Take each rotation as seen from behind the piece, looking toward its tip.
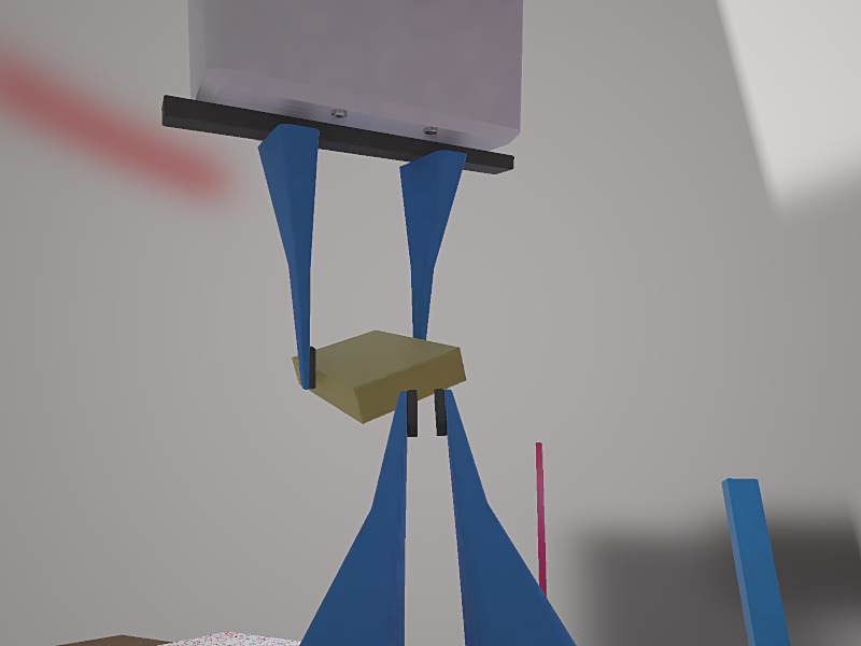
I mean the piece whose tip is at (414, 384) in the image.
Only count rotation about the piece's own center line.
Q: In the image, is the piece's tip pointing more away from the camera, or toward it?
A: Toward
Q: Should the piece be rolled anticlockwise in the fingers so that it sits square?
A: Yes
